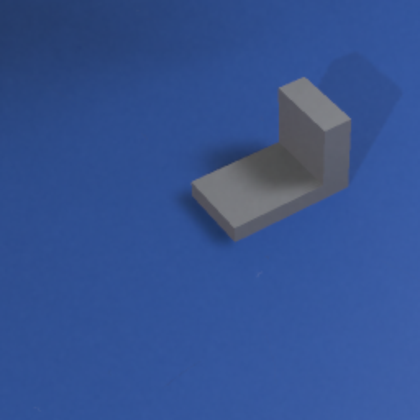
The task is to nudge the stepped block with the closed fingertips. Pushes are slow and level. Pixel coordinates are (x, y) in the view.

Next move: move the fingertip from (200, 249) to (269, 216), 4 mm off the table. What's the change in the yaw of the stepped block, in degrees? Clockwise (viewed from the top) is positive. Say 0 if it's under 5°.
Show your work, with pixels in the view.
In the view, it goes mostly right.
The center of mass is at (290, 160). Projected to the push's height, it's at (290, 176).
The push's line passes below the center of mass.
Pushing right, below the center of mass, turns it counterclockwise.
Answer: -15
